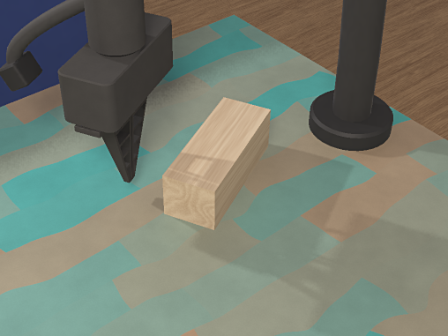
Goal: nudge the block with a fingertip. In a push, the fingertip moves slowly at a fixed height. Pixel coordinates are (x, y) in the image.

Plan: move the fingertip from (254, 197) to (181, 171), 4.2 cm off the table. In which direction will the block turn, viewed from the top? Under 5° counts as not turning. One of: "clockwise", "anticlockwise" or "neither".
clockwise
